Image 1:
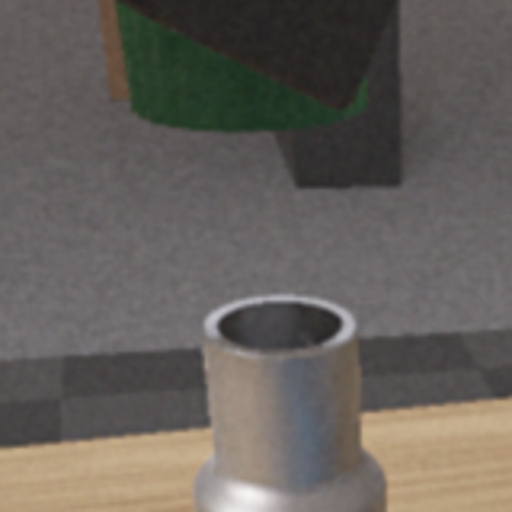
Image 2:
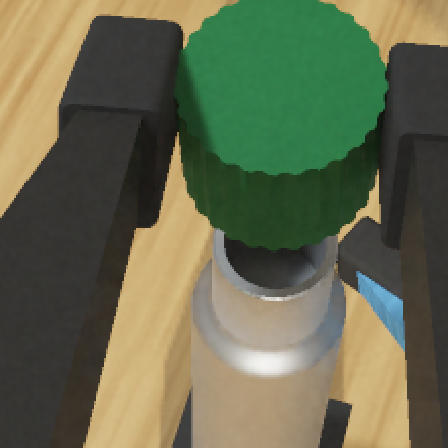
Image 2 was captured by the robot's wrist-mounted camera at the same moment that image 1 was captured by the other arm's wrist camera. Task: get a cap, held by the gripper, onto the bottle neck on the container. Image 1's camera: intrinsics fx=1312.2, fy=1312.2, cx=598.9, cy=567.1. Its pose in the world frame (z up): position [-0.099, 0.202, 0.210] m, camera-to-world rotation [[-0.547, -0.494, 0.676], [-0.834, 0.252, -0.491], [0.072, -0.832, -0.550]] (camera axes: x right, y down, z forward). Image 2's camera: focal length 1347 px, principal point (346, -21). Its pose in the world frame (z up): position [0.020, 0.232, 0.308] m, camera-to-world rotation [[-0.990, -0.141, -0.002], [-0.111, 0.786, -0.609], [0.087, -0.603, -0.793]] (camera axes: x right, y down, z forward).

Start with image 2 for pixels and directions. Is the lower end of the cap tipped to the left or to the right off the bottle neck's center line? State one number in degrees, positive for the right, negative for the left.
3
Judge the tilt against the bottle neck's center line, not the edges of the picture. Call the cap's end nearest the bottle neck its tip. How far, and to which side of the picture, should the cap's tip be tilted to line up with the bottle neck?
3° to the left
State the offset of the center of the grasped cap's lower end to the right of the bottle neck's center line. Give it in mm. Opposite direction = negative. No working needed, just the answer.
0
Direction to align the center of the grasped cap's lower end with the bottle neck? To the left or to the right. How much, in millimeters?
0 mm
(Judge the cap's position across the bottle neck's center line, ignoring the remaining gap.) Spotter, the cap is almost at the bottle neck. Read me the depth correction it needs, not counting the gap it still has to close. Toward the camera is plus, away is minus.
-1 mm
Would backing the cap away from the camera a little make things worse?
No
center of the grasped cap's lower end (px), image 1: (251, 103)
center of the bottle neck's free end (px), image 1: (280, 324)
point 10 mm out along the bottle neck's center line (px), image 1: (274, 230)
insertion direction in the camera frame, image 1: [-0.07, 0.83, 0.55]
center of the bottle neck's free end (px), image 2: (275, 240)
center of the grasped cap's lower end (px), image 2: (280, 160)
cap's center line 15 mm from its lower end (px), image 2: (280, 90)
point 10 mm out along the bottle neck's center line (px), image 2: (279, 203)
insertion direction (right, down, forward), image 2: [-0.09, 0.60, 0.79]
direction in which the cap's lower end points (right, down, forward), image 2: [-0.04, 0.59, 0.81]
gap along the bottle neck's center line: 22 mm
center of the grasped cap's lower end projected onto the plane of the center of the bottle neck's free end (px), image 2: (271, 249)
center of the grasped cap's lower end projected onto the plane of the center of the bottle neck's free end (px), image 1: (267, 325)
